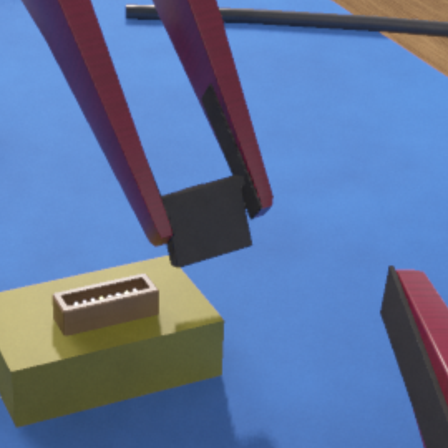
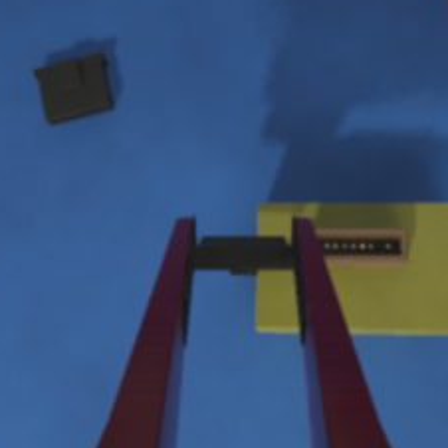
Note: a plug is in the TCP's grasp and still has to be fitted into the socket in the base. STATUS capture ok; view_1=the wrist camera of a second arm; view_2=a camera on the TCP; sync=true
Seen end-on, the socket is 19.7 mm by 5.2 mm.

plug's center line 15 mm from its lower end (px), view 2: (243, 257)
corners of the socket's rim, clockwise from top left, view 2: (315, 233), (401, 233), (402, 255), (315, 255)
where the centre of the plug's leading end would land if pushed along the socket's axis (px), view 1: (211, 265)
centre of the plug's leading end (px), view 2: (243, 245)
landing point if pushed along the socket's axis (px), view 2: (244, 247)
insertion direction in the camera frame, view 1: [0.02, 0.83, 0.56]

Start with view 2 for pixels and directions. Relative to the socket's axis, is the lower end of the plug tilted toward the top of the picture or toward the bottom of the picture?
up

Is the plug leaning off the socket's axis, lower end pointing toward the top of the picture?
yes

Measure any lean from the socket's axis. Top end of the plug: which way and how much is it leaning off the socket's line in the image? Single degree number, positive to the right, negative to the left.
4°

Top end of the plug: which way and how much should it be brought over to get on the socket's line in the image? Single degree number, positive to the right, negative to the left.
-4°
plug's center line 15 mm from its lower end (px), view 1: (198, 192)
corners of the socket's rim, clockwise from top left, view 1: (59, 295), (142, 276), (151, 288), (67, 307)
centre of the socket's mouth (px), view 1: (105, 291)
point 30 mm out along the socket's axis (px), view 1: (102, 169)
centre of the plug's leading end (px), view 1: (212, 256)
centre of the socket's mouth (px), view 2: (358, 244)

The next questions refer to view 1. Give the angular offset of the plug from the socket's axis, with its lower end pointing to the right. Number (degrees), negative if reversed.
13

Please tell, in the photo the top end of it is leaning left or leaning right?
left
